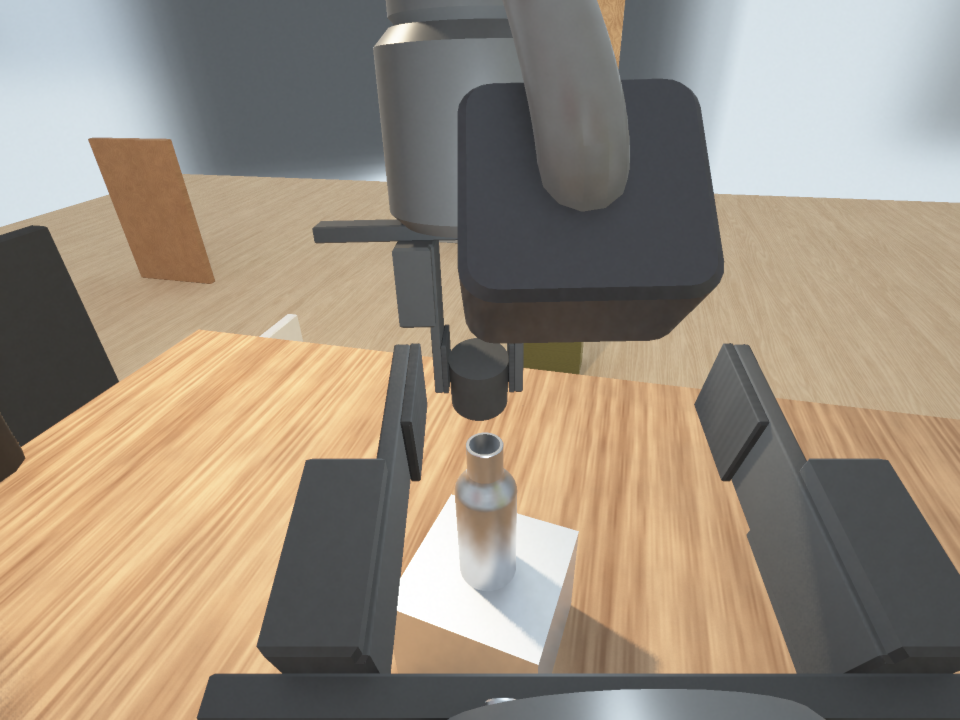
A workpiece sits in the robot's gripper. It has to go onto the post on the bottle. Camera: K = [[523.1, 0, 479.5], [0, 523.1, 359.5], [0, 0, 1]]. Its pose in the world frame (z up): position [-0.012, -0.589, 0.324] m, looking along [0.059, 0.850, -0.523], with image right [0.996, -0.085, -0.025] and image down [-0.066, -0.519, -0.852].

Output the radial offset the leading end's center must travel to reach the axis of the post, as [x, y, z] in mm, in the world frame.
[1.7, 0.4, 0.0]

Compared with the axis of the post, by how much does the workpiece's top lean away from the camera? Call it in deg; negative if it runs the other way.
-13

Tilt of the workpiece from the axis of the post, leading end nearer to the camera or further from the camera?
Further

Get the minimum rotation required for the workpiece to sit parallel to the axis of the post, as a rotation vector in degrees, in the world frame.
[-13, 1, 0]
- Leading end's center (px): (479, 399)
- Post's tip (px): (484, 444)
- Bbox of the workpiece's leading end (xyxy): [451, 379, 507, 421]
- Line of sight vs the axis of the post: 49 degrees
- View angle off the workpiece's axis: 41 degrees
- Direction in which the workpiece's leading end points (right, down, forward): [0.02, 0.72, 0.70]

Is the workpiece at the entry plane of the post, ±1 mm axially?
No
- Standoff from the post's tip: 26.2 mm
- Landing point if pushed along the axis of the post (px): (481, 444)
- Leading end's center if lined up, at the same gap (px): (483, 398)
